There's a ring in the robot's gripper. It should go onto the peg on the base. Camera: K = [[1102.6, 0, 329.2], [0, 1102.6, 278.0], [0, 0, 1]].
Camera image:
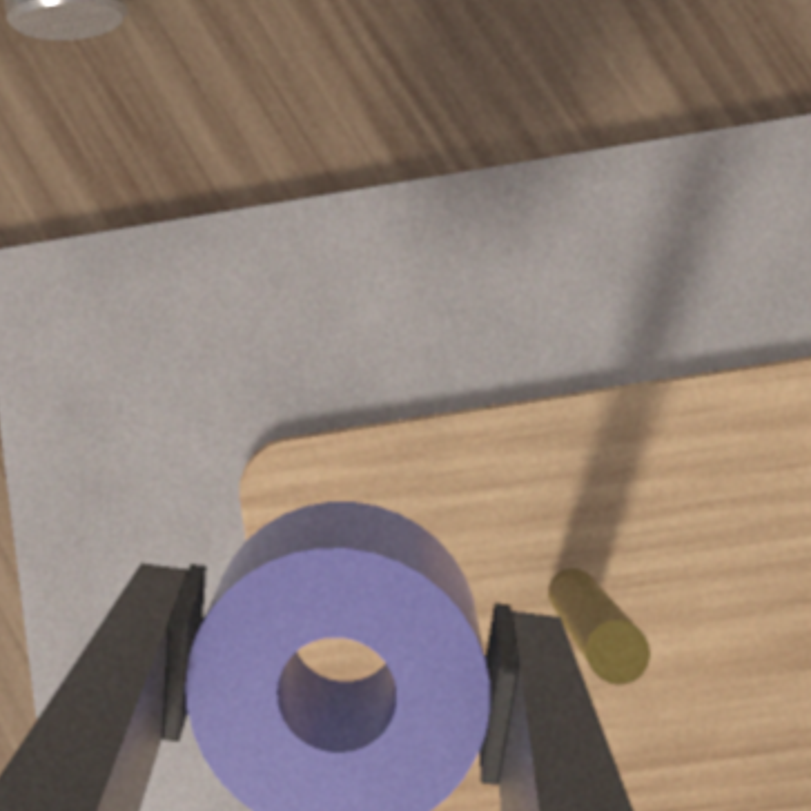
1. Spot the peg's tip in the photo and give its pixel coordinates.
(618, 652)
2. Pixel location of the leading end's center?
(344, 630)
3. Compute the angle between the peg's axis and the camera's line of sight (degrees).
17 degrees
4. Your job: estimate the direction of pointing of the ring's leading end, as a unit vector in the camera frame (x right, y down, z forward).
[0.06, -0.10, 0.99]
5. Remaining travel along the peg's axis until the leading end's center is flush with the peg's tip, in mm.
3.8 mm
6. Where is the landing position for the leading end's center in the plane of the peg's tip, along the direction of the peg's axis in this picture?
(345, 624)
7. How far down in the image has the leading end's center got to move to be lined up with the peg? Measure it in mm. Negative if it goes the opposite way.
3.4
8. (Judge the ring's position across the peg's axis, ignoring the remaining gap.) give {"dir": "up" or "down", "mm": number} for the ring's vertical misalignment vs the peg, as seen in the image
{"dir": "up", "mm": 3.4}
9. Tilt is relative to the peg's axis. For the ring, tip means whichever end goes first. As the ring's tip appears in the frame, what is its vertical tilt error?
Tip tilted up
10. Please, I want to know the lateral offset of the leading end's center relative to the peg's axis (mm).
40.2 mm
